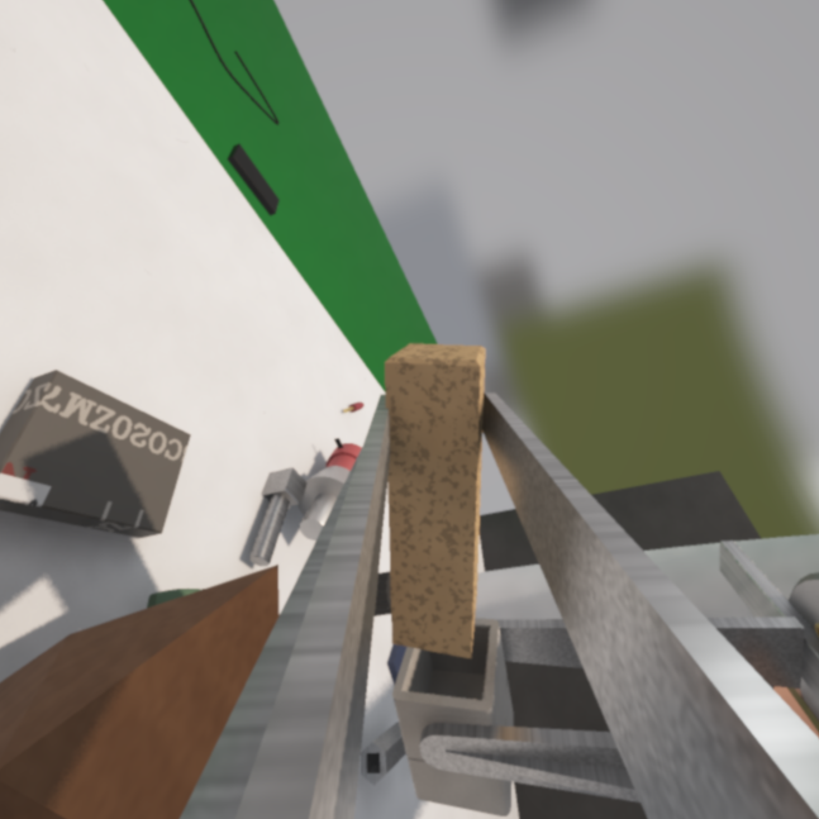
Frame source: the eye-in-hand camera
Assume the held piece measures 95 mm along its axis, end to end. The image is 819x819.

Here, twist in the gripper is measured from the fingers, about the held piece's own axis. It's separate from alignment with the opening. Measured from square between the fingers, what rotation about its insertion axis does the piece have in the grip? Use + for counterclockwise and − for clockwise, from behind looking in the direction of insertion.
-14°
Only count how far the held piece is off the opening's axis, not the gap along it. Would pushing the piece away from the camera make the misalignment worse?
Yes
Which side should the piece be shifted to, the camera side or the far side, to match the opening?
The camera side, 2.8 mm.
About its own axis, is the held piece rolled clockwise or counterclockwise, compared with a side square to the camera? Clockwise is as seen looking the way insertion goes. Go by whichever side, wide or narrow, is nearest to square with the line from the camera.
clockwise
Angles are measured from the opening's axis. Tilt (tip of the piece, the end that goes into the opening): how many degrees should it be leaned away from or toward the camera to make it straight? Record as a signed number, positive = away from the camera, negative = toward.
-3°
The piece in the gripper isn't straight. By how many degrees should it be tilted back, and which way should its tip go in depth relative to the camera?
3°, tip toward the camera
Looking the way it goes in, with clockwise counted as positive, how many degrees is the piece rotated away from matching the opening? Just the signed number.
-3
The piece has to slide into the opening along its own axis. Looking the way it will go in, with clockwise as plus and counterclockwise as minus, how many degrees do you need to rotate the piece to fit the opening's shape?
+3°
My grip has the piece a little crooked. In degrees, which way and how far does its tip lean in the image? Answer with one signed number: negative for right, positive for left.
10°
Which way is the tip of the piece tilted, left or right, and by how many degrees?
Left, 10 degrees
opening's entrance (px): (449, 655)
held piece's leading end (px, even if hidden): (437, 620)
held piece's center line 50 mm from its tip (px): (438, 489)
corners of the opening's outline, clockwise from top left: (423, 621), (489, 626), (482, 699), (403, 689)
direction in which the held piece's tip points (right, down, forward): [0.00, 0.97, 0.23]
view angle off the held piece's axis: 44°
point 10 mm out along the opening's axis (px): (444, 631)
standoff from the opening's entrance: 12.5 mm
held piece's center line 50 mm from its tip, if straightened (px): (411, 488)
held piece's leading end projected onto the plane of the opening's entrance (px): (443, 649)
